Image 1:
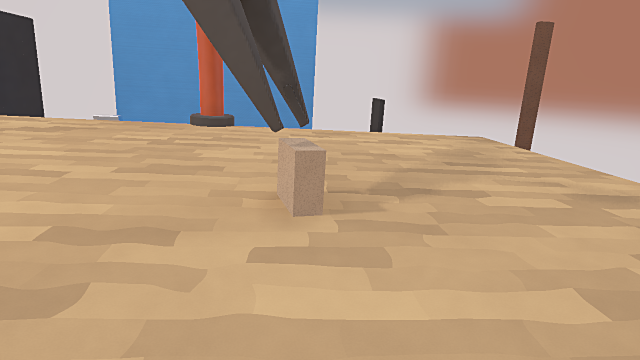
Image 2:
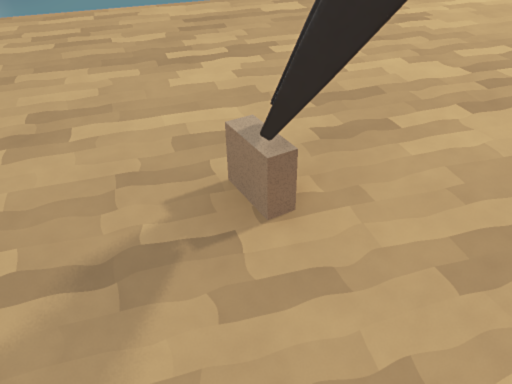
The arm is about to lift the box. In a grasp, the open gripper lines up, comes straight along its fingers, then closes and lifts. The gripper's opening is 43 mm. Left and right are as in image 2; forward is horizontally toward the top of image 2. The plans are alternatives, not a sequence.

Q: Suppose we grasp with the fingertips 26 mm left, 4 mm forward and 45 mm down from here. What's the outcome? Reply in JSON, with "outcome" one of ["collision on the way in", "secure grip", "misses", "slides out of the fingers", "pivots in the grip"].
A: {"outcome": "collision on the way in"}

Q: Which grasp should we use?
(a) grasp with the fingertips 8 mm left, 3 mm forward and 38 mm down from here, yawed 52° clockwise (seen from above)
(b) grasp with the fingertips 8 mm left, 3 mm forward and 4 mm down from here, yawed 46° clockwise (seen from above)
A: (a)

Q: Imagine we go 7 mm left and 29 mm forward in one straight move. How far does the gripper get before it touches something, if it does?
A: All the way

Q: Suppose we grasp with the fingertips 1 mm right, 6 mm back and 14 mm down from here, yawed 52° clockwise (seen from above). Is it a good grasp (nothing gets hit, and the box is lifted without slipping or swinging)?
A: Yes

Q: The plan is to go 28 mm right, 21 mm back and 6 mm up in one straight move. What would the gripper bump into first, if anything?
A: Nothing

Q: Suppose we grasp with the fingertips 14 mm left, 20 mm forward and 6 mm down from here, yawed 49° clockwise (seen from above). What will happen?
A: The fingers miss it, and close on air.

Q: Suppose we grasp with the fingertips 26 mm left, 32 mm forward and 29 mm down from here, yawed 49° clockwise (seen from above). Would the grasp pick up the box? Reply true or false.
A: true

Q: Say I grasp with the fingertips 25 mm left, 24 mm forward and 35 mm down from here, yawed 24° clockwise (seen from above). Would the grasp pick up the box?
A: Yes.

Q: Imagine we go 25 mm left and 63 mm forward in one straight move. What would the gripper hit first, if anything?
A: Nothing

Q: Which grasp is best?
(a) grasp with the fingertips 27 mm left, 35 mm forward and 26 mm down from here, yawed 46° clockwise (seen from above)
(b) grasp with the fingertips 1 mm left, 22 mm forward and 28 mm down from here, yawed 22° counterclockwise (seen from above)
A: (a)
